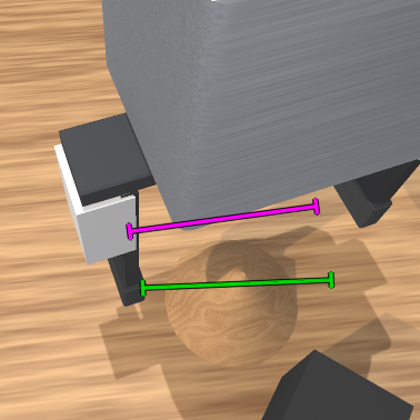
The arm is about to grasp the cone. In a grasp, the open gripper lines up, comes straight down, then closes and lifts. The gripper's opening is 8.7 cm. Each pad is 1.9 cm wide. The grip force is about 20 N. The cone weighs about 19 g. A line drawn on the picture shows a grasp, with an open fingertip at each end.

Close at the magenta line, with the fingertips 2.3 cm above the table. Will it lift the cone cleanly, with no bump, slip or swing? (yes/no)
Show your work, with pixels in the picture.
Open fingertips: (129, 231) and (316, 206)
Way in: clear.
Between the pads: nothing. They close 1.2 cm to the side of it.
Answer: no
